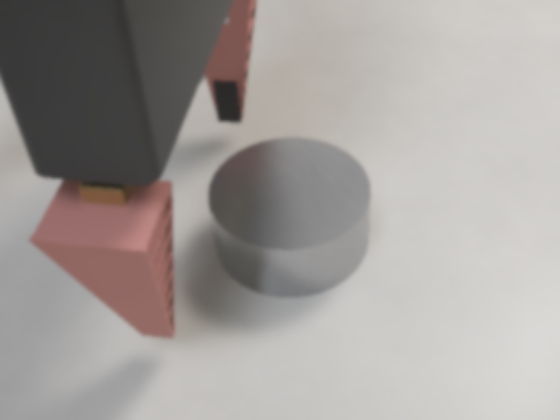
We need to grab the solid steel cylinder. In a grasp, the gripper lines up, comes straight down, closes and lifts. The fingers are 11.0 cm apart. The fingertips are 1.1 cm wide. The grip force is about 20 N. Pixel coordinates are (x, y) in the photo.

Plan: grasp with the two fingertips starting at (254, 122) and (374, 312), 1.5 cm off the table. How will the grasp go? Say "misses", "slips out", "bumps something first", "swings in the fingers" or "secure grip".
secure grip
